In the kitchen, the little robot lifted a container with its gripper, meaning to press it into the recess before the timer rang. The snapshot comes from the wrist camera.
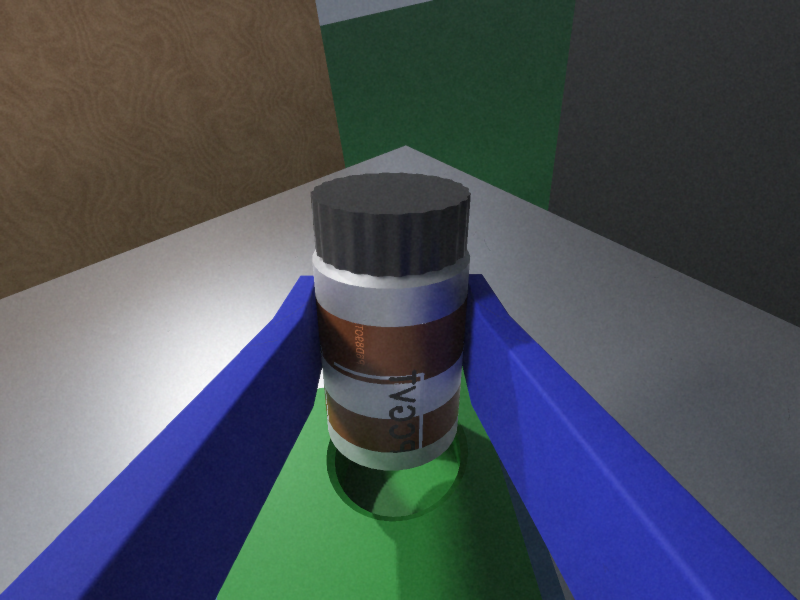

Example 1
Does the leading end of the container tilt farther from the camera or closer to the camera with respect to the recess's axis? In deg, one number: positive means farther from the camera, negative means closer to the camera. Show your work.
If it were straight, the container would be seen about 34° from end-on
It's seen about 47° from end-on
Its back end leans 47 - 34 = 13° farther from the camera, so its leading end points closer to the camera
Answer: -13
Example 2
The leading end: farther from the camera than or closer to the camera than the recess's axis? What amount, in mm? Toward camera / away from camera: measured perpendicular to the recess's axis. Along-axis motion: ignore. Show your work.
Leading end at [392, 424], recess at [396, 448]
Gap along the axis ≈ 9.5 mm
Pushed straight in, it lands at [396, 443]
Its miss has a component of 4.7 px farther from the camera
Scale that way ≈ 3.2 px/mm
Offset = 4.7 / 3.2 = 1.5 mm
Answer: Farther, 1.5 mm
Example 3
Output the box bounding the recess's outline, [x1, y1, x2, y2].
[334, 396, 460, 513]
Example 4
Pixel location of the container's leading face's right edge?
[447, 418]
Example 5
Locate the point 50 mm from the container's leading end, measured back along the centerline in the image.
[391, 251]
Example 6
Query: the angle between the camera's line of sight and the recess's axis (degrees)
31°
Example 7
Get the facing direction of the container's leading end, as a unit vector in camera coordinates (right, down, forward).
[0.00, 0.89, 0.45]
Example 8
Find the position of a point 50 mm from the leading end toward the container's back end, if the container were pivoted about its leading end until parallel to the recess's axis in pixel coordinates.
[367, 279]
